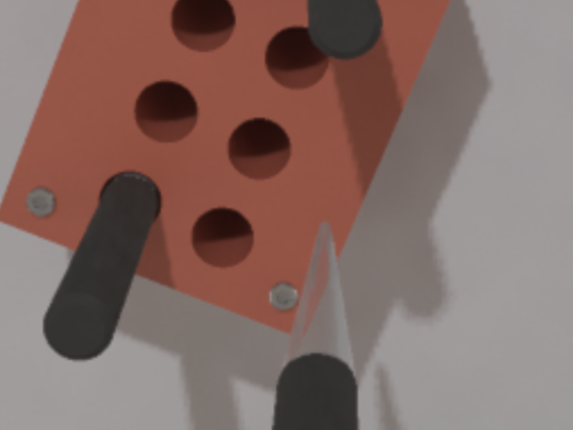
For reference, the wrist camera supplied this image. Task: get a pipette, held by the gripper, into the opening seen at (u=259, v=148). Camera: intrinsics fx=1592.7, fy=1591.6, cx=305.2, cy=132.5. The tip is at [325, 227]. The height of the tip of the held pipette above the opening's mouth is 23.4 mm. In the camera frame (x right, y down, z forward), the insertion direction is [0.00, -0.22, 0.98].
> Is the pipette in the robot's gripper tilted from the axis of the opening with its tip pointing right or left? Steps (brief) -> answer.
Tip at [325, 227]
50 mm back along its center line: [318, 372]
If it were straight, that would be at [330, 360]
The difference has a component of 12.7 px left
At about 9.58 px/mm, that's 12.7 / 9.58 = 1.3 mm
Its rear end leans asin(1.3 / 50) = 1° that way, so its tip points right
=> right
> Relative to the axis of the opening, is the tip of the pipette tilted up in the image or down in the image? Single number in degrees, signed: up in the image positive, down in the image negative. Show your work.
Tip at [325, 227]
50 mm back along its center line: [318, 372]
If it were straight, that would be at [330, 360]
The difference has a component of 12.9 px down in the image
At about 9.03 px/mm, that's 12.9 / 9.03 = 1.4 mm
Its rear end leans asin(1.4 / 50) = 2° that way, so its tip points up in the image
=> 2
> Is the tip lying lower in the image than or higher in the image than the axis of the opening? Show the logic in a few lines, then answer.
Tip at [325, 227], opening at [259, 148]
Gap along the axis ≈ 23.4 mm
Pushed straight in, it lands at [323, 184]
Its miss has a component of 35.3 px down in the image
Scale that way ≈ 6.52 px/mm
Offset = 35.3 / 6.52 = 5.4 mm
=> lower
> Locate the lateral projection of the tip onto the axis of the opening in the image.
[254, 188]
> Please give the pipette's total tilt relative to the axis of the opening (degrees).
2°
